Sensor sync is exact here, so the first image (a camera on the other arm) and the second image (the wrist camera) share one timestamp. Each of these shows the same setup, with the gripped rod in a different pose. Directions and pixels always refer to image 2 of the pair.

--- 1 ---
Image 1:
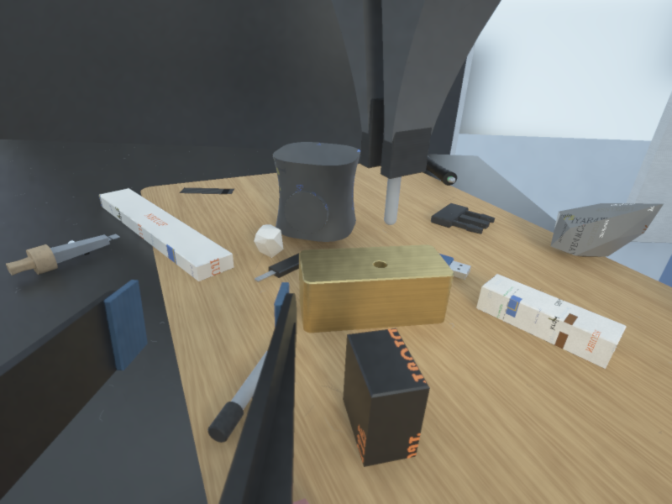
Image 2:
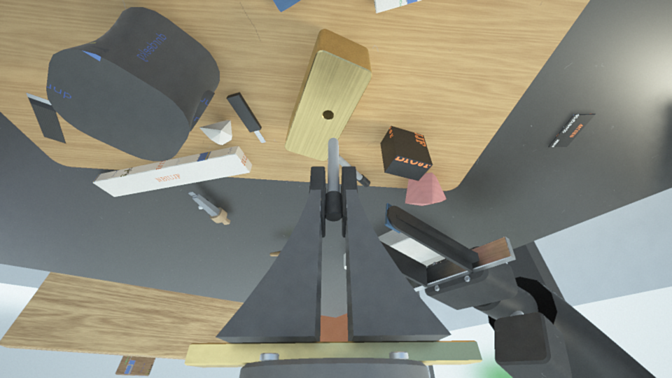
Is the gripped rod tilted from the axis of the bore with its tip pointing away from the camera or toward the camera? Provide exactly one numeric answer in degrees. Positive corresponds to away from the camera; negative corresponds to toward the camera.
-1.5
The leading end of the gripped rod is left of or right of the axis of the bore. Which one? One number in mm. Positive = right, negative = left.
4
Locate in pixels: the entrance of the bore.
[328, 115]

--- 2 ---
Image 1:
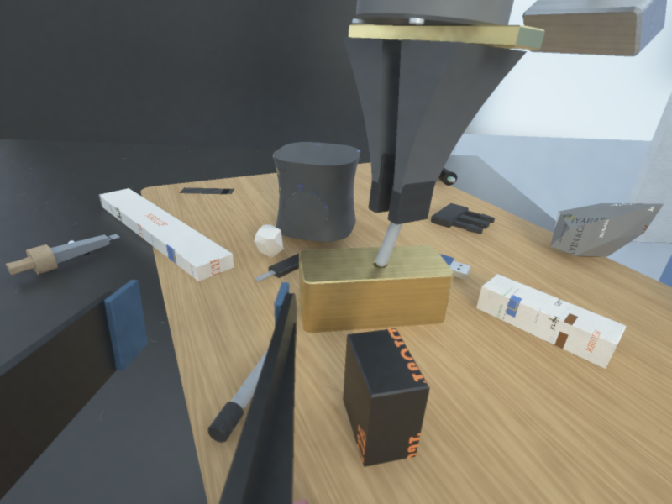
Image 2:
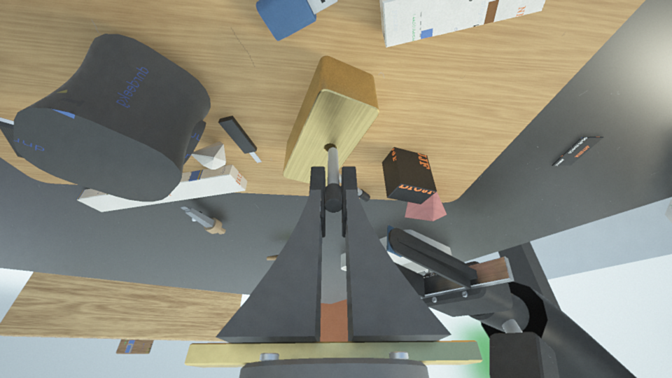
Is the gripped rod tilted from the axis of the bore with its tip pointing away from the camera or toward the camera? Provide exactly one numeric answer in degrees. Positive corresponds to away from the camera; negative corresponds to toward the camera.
19.8
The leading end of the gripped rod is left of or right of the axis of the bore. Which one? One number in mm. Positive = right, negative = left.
2
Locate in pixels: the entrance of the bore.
[330, 147]

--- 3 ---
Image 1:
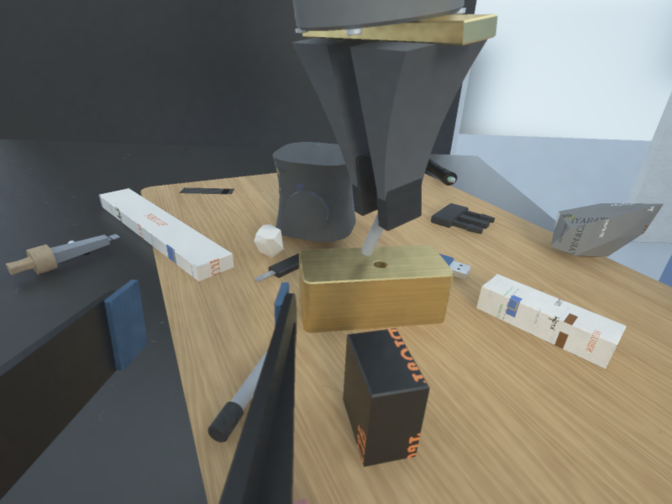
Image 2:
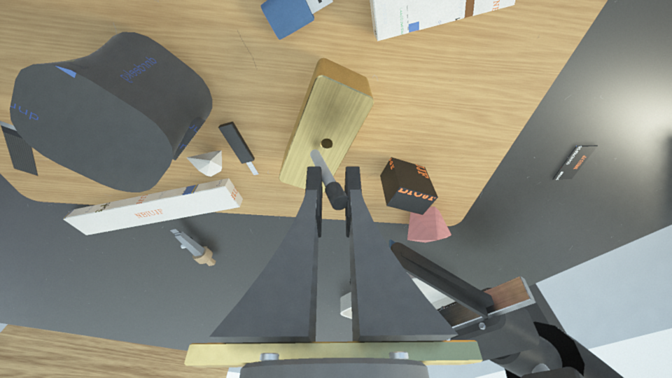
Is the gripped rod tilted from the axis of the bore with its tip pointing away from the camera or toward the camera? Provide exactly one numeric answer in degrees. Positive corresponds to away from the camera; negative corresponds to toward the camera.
9.3
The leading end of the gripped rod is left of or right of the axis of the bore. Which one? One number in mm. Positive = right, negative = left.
-7
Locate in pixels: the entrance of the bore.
[326, 143]

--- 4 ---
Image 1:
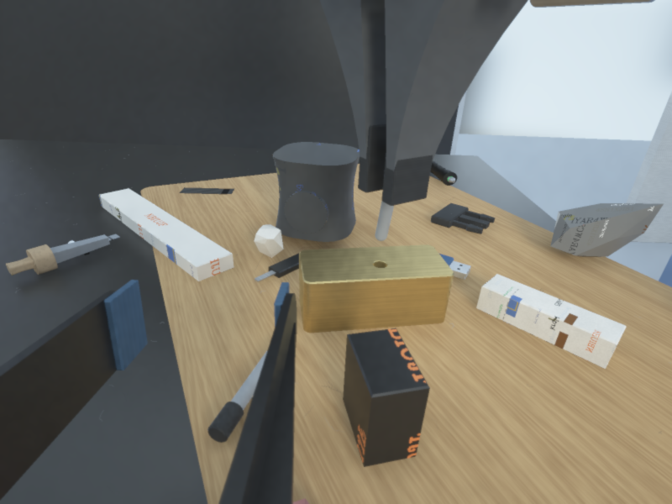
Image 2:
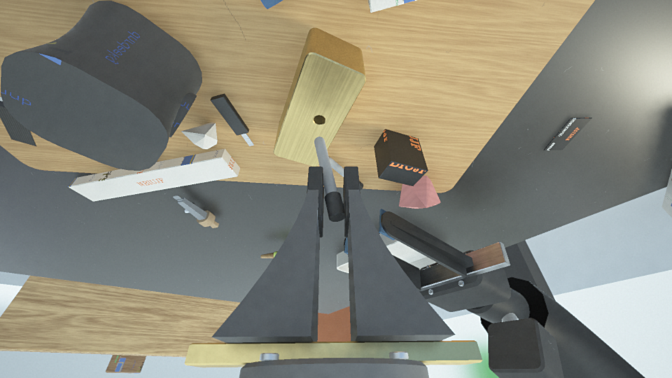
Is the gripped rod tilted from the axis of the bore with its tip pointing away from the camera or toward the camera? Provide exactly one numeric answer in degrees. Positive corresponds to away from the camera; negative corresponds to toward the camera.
-2.2
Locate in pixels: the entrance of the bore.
[319, 120]

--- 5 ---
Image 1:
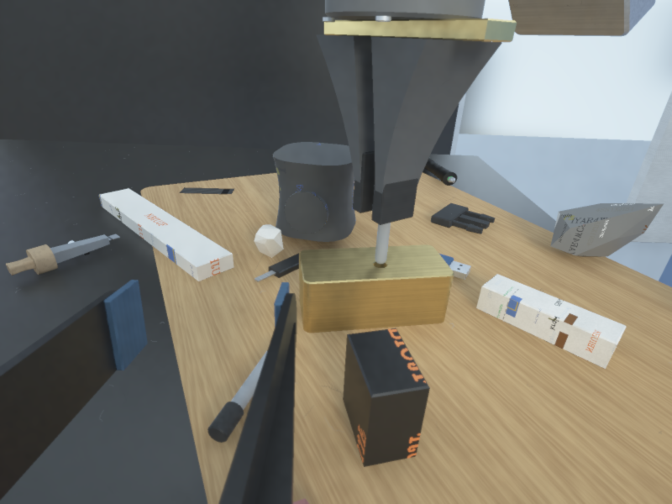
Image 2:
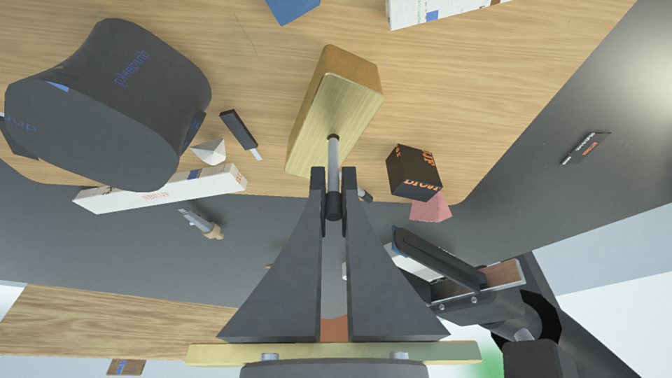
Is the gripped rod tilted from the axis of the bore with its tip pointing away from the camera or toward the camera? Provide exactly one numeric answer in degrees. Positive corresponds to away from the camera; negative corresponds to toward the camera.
0.0
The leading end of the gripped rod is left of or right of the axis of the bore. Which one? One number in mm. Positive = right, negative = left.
0
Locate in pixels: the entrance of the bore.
[333, 138]
